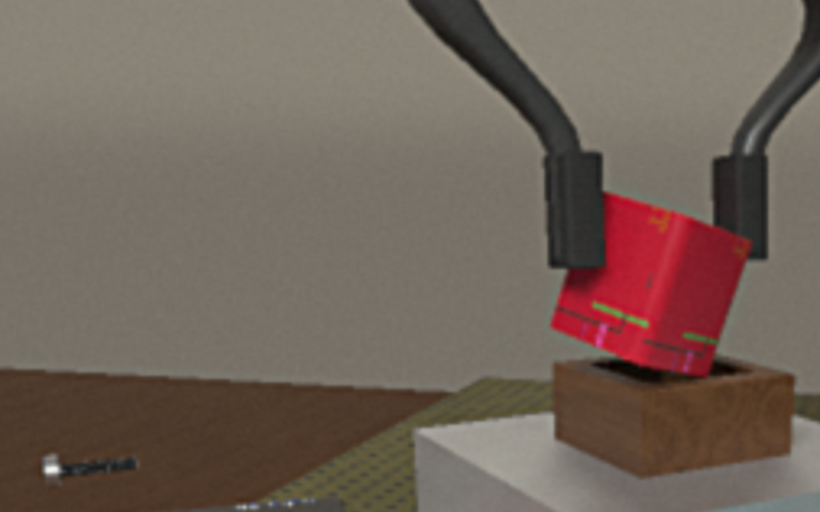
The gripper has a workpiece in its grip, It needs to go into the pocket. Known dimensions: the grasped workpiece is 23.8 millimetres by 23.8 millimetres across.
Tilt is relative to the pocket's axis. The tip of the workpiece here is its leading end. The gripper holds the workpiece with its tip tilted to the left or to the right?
The tip is tilted to the left.

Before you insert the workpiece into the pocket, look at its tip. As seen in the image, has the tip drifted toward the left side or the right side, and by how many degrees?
The left side, 18 degrees

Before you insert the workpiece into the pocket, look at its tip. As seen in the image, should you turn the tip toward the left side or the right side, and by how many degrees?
The right side, 18 degrees

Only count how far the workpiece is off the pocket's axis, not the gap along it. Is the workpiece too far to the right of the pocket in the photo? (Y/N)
N

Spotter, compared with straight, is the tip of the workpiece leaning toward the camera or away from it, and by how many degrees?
Toward the camera, 5°

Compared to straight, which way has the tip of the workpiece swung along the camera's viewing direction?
Toward the camera

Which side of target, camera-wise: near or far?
Near.
